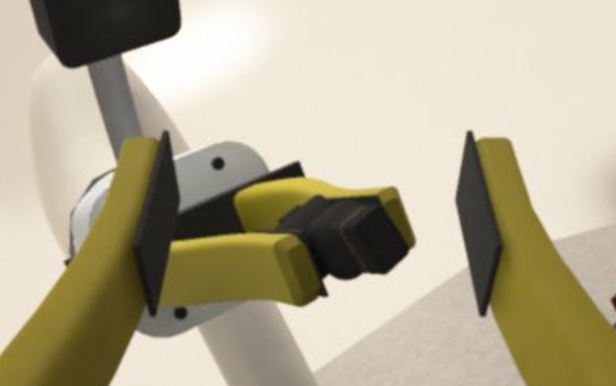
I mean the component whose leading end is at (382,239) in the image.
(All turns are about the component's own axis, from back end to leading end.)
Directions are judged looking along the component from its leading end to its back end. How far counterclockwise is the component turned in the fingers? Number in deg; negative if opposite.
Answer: 14
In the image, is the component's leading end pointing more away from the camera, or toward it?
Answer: Toward
